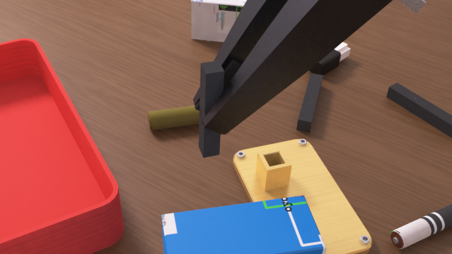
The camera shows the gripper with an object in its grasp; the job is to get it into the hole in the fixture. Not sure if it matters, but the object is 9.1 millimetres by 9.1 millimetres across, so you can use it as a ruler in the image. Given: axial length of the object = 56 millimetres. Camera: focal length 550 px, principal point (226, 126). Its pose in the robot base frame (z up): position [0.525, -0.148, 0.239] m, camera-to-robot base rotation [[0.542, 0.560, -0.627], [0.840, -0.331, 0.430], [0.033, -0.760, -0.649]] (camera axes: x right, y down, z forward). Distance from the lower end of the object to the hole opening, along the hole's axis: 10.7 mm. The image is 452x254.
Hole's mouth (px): (274, 158)
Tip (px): (208, 150)
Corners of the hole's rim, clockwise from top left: (263, 154), (279, 151), (285, 162), (269, 166)
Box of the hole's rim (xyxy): [263, 151, 285, 166]
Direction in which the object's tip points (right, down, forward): [-0.05, 0.75, 0.66]
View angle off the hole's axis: 47 degrees
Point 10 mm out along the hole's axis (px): (276, 145)
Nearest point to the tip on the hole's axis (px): (276, 145)
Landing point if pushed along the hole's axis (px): (208, 164)

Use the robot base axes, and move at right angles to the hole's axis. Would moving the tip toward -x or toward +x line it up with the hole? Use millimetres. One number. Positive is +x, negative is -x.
15.3

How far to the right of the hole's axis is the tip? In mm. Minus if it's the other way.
-36.9

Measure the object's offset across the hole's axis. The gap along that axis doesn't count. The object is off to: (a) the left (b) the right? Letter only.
a

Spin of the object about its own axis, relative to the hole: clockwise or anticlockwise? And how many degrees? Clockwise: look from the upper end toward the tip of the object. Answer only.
0 degrees

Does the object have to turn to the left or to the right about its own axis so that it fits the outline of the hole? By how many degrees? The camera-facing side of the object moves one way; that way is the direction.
0 degrees

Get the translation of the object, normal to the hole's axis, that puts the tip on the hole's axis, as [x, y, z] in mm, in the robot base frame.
[15.3, 34.7, 0.0]

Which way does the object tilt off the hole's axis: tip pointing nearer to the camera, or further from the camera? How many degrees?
1 degree further

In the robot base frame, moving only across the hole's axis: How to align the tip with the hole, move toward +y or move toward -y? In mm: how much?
34.7 mm +y

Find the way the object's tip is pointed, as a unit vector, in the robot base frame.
[-0.03, 0.00, -1.00]

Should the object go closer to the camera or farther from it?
Farther

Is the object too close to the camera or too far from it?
Too close
